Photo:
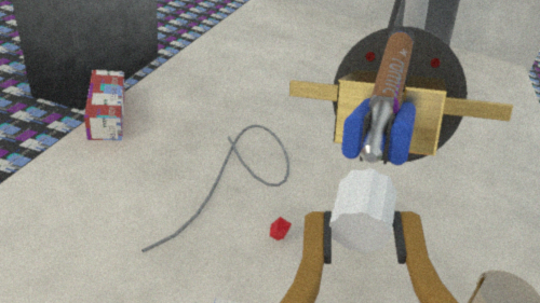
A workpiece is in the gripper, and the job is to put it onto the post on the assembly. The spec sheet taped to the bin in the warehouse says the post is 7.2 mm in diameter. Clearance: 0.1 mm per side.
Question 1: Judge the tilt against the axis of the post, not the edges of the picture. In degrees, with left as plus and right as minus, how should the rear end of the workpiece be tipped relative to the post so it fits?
+2°

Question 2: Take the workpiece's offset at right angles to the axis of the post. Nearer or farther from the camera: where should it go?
nearer

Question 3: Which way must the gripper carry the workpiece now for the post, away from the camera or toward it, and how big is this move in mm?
Toward the camera, 2.2 mm.

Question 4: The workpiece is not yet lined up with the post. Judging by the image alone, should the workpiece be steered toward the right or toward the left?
Toward the left

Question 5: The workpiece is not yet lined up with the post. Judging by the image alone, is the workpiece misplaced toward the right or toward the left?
Toward the right

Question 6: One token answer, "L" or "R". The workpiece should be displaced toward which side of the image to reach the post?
L

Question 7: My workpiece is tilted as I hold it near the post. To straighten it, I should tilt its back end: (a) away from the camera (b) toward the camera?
b
